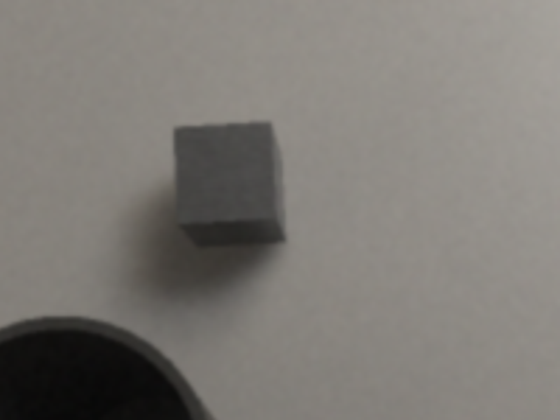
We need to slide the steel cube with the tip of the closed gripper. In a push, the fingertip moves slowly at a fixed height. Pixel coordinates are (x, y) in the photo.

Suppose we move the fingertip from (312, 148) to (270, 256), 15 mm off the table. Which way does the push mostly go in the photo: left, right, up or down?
down

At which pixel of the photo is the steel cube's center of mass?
(232, 187)

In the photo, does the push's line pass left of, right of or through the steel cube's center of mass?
Right of it

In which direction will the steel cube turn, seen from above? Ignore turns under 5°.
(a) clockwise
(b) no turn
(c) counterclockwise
a
